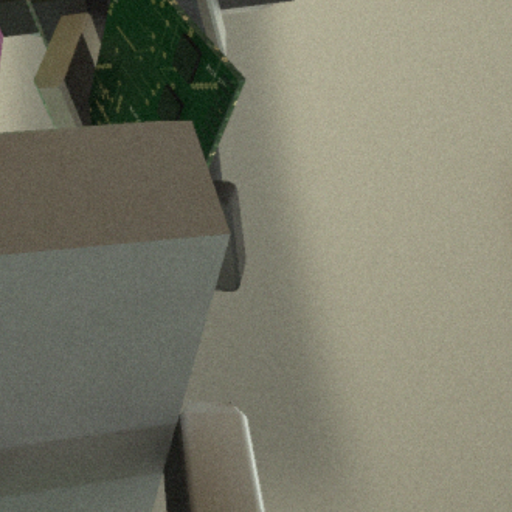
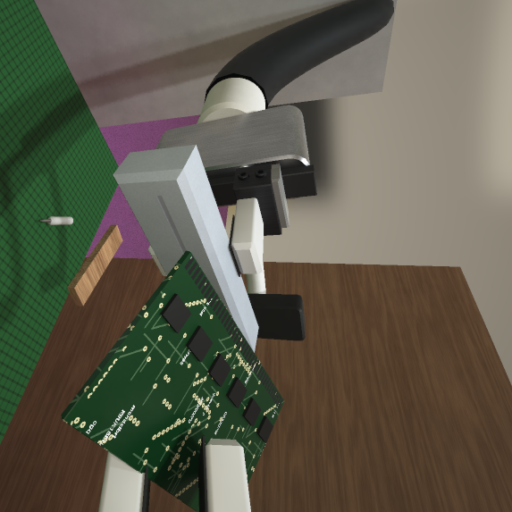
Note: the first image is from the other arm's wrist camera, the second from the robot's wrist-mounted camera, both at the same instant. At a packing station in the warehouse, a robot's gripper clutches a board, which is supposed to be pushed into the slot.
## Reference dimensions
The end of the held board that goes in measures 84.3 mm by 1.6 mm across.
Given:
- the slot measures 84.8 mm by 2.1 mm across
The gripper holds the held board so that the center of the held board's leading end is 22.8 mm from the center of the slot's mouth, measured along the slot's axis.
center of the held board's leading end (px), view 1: x=183, y=222
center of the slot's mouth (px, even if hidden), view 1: x=82, y=353
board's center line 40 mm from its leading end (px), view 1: x=99, y=88
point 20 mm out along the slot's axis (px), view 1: x=71, y=242
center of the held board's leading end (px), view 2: x=245, y=339
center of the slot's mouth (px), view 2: x=196, y=277
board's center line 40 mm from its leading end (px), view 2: x=170, y=476
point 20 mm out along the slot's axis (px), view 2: x=180, y=323
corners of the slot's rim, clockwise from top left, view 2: x=157, y=199, x=163, y=199, x=223, y=332, x=219, y=332
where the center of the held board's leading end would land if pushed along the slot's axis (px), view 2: x=256, y=280
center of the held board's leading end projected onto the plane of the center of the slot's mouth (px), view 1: x=216, y=341
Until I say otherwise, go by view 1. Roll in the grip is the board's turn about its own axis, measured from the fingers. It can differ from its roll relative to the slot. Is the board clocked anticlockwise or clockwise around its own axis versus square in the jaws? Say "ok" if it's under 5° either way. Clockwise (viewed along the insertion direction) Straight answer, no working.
anticlockwise
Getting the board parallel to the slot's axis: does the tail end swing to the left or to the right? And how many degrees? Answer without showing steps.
right, 18°
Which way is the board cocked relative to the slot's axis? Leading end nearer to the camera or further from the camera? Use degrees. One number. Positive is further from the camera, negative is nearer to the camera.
6
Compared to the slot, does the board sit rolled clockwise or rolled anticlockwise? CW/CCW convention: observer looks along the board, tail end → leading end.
anticlockwise
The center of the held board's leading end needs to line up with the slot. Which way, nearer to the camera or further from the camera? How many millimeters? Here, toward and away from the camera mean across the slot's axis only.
nearer, 5 mm
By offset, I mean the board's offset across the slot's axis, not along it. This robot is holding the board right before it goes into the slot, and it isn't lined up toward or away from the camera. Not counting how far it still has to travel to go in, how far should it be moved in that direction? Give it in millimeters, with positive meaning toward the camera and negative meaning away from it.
+5 mm
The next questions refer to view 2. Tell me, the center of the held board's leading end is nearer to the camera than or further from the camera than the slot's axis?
nearer
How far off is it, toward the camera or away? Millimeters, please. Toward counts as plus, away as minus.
+11 mm
